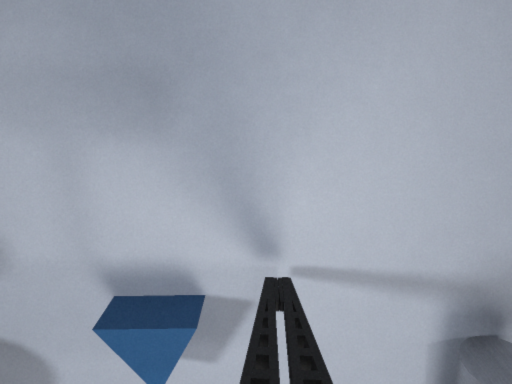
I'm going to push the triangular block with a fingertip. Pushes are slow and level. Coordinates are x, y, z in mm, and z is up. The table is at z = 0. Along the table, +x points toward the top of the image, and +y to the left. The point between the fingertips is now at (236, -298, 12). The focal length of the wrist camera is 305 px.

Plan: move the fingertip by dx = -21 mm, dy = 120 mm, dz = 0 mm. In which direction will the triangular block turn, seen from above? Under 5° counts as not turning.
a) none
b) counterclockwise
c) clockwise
a

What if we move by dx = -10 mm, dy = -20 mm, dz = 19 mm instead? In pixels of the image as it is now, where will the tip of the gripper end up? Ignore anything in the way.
(321, 325)
